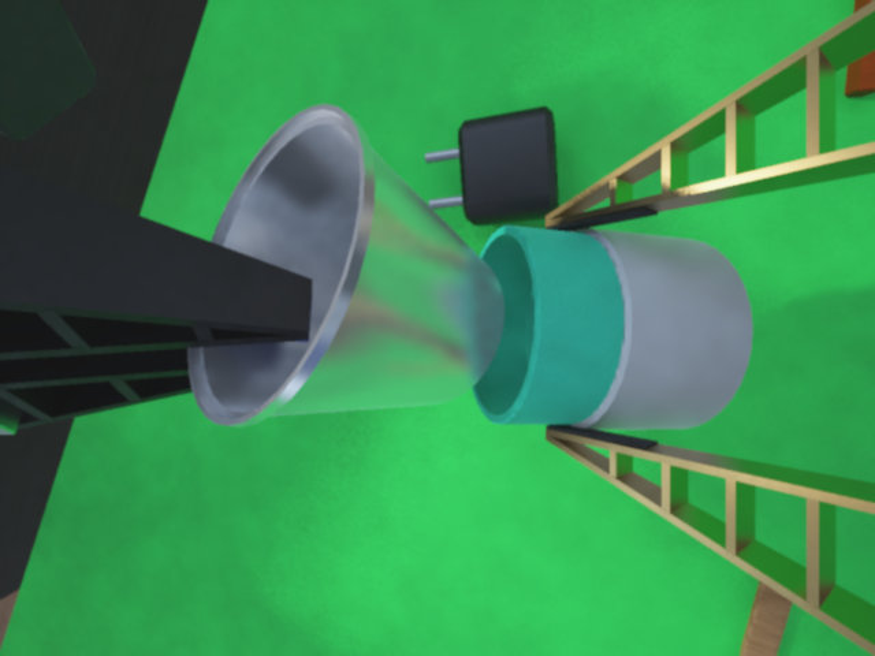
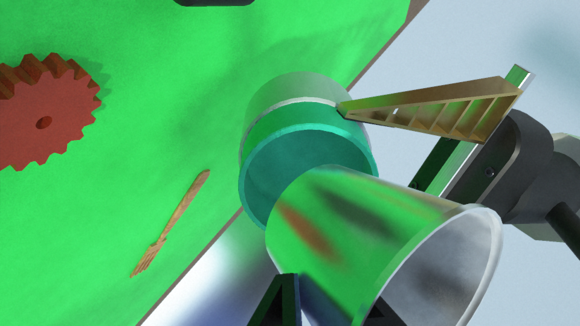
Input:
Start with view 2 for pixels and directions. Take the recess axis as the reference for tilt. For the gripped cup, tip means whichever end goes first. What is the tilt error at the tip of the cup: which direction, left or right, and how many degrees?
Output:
Left, 33.3°
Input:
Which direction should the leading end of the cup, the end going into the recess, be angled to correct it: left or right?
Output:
right
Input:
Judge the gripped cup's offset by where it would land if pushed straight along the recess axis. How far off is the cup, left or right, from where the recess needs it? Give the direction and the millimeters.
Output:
0.7 mm right
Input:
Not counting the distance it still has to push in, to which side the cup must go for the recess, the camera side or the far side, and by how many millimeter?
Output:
To the camera side, 1.9 mm.
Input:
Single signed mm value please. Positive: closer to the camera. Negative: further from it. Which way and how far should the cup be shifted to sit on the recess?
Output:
1.9
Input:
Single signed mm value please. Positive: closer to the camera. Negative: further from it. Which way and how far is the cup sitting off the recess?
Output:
-1.9
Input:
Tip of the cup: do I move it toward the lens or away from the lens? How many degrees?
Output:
Away from the lens, 4.8°
